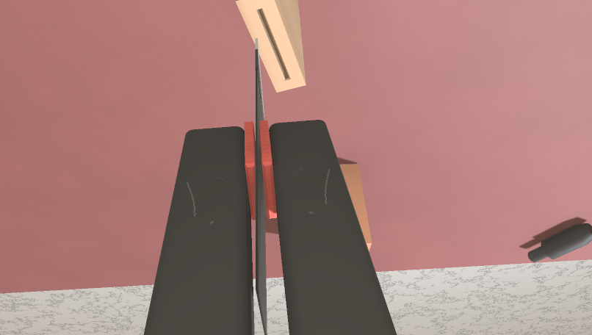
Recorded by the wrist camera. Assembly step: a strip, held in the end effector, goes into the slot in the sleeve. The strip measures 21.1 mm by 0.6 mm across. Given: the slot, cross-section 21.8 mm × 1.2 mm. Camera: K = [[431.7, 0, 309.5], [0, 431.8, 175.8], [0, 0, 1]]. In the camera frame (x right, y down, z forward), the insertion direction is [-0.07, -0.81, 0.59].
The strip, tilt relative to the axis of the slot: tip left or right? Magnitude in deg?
0°
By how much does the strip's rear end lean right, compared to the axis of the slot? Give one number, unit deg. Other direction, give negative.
0
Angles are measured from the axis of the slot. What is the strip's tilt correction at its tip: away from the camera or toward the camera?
The tip needs 2° toward the camera.
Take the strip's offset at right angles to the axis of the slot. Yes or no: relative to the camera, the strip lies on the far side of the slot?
Yes
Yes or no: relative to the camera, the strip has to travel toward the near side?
Yes
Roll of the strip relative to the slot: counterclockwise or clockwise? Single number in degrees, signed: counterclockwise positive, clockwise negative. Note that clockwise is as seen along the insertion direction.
-16
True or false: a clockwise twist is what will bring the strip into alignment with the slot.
False
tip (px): (259, 76)
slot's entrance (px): (274, 47)
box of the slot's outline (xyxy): [256, 9, 289, 79]
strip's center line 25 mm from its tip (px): (260, 155)
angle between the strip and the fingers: 17°
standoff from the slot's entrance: 9.1 mm
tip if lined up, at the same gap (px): (274, 71)
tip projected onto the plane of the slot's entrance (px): (259, 52)
